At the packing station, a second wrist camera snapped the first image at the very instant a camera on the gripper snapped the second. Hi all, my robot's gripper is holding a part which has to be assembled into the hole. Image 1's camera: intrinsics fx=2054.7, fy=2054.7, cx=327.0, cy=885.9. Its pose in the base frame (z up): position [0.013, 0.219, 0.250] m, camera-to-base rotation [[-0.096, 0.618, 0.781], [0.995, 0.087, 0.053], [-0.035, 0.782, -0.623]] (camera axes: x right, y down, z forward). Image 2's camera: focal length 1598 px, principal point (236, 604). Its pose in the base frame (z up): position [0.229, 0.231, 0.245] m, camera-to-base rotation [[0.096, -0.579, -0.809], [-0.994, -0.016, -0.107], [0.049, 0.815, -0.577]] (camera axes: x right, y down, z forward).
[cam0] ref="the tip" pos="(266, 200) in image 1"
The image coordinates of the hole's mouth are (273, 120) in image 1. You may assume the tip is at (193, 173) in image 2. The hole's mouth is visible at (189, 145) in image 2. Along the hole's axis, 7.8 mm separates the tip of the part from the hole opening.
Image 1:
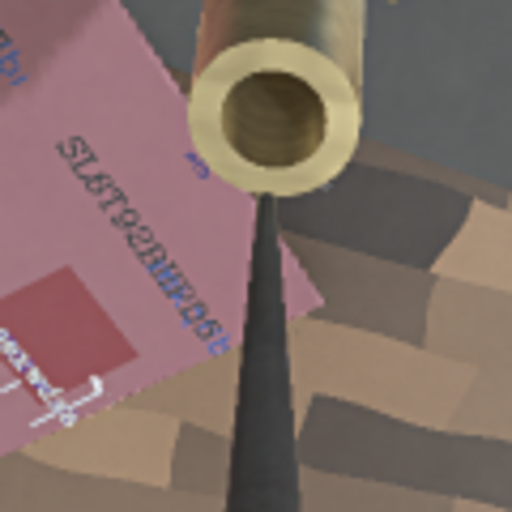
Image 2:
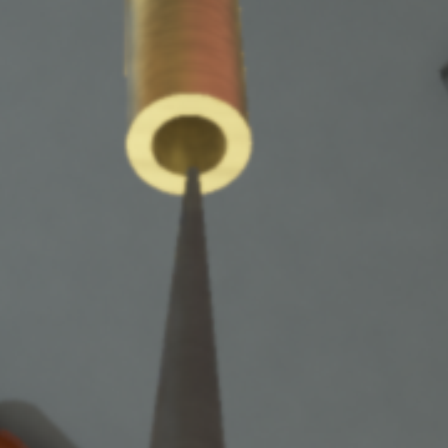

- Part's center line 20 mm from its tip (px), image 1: (264, 375)
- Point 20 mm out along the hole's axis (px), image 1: (260, 261)
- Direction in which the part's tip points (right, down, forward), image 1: [-0.01, -0.85, 0.52]
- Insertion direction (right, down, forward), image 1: [0.03, -0.78, 0.62]
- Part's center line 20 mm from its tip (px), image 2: (190, 280)
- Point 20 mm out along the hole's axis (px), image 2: (194, 264)
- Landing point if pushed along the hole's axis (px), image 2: (190, 128)
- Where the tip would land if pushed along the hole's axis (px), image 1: (271, 147)
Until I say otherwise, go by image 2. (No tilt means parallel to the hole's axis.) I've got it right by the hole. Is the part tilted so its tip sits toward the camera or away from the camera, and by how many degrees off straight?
Tip away from the camera, 7°
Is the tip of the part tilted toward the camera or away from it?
away
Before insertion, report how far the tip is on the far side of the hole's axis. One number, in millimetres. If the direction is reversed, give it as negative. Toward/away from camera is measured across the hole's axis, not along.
-2.5
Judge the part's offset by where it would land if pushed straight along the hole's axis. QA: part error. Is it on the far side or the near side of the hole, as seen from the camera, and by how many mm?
Near side, 2.5 mm
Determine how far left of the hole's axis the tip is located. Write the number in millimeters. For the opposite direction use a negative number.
-0.3
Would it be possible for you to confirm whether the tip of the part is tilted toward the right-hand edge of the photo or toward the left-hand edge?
It is tilted toward the right-hand edge.
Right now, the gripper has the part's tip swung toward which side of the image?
Right
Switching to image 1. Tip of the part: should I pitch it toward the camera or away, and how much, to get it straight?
Away, 7°
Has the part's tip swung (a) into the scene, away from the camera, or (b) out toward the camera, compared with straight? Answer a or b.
b
